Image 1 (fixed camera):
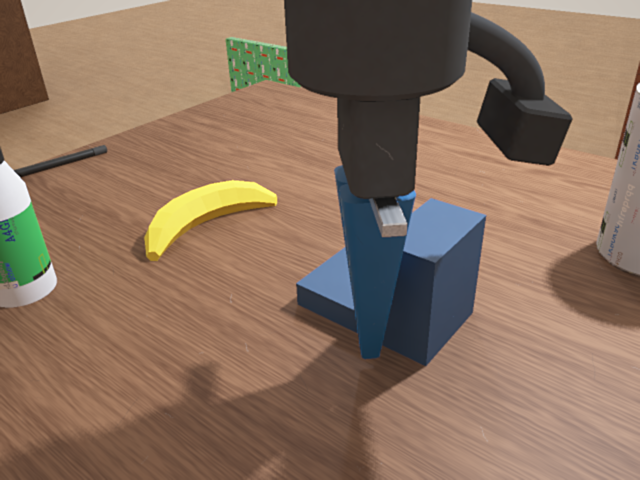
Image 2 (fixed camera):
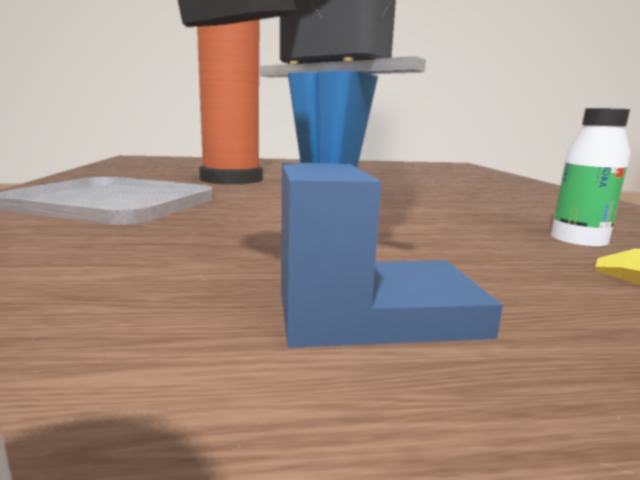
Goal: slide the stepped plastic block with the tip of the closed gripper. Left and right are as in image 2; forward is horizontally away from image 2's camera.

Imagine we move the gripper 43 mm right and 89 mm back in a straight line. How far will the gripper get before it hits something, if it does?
About 1 mm
